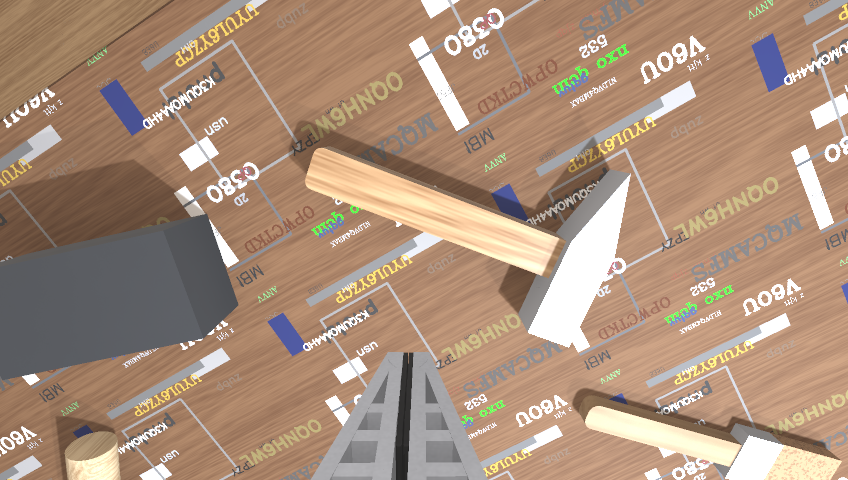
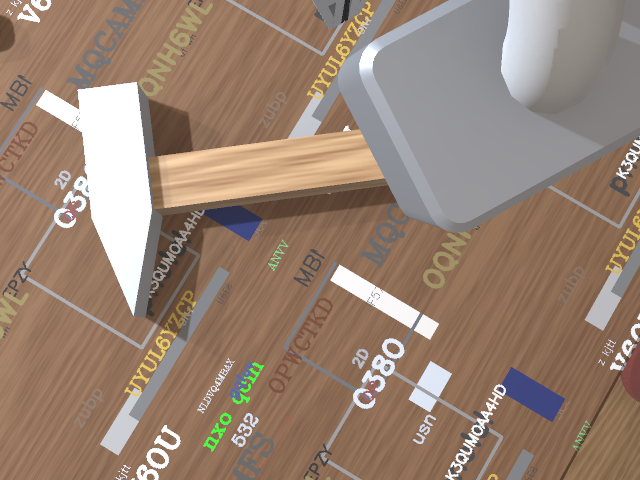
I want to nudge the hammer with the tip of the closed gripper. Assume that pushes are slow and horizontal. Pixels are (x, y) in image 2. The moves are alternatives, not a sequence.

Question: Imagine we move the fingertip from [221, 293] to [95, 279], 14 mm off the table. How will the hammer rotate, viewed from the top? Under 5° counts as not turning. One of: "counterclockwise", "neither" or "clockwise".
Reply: clockwise

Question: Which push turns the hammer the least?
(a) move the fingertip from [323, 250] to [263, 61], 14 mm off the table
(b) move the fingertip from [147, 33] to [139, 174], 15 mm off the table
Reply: (b)

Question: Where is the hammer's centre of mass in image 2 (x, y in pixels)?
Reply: [140, 180]
